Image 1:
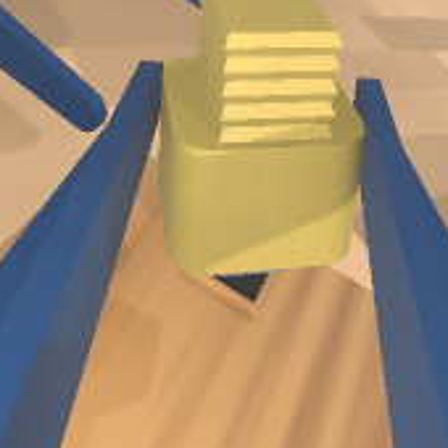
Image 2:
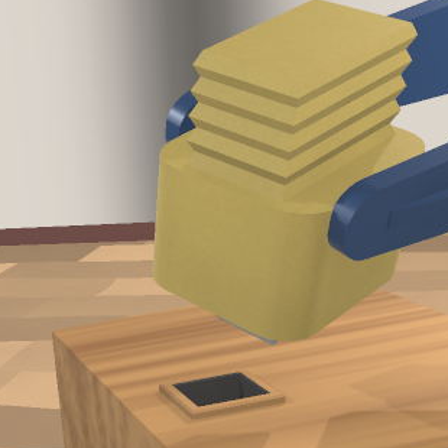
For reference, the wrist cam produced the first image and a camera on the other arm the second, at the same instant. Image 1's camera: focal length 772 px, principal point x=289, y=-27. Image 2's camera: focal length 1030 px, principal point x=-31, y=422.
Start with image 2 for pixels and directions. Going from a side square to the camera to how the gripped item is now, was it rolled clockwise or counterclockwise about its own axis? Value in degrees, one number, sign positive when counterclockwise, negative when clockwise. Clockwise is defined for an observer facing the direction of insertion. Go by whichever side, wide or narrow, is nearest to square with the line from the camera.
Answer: -32
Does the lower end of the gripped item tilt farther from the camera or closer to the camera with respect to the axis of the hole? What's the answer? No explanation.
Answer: Farther
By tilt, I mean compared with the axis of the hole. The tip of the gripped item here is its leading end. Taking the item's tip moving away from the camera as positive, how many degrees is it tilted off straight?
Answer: 19°
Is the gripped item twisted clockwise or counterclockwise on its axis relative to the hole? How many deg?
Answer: Counterclockwise, 30°
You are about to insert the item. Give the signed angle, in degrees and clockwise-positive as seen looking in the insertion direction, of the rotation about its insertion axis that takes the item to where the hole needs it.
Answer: +30°
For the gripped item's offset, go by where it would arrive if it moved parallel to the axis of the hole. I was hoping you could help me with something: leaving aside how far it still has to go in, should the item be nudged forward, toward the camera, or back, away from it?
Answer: forward
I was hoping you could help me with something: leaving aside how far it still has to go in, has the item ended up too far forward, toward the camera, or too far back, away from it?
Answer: back
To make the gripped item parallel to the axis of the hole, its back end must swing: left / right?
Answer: Left
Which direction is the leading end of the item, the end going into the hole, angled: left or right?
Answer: left
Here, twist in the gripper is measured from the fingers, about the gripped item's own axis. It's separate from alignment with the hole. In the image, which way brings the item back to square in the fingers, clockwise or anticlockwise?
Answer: clockwise
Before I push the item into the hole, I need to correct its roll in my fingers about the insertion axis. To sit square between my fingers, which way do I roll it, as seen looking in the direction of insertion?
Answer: Clockwise
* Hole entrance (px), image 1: x=236, y=263
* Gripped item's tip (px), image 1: x=245, y=252
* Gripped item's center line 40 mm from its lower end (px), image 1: x=261, y=56
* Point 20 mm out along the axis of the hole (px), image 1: x=277, y=191
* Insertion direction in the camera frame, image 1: [-0.42, 0.83, 0.37]
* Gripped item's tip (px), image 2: x=265, y=317
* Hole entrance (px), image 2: x=219, y=388
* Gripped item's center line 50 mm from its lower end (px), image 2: x=308, y=37
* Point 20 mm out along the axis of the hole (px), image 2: x=214, y=280
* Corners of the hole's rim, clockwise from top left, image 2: x=173, y=384, x=238, y=372, x=268, y=392, x=199, y=406
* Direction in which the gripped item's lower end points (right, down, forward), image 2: [0.06, 0.76, 0.65]
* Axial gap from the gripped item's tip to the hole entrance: 11.6 mm
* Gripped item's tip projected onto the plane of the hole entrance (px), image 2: x=267, y=378
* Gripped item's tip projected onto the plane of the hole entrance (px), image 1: x=221, y=294
